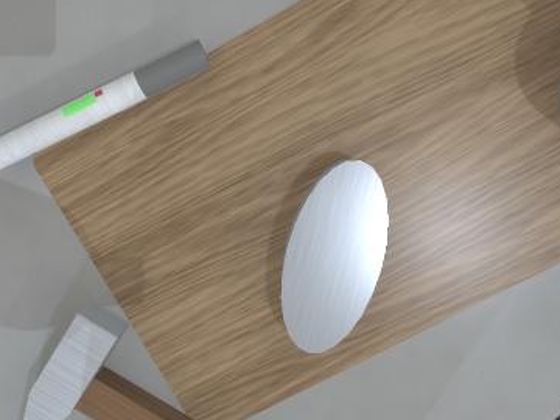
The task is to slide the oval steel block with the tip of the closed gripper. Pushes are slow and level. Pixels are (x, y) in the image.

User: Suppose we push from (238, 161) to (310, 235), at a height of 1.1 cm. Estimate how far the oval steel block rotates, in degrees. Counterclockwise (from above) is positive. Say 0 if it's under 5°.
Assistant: 0
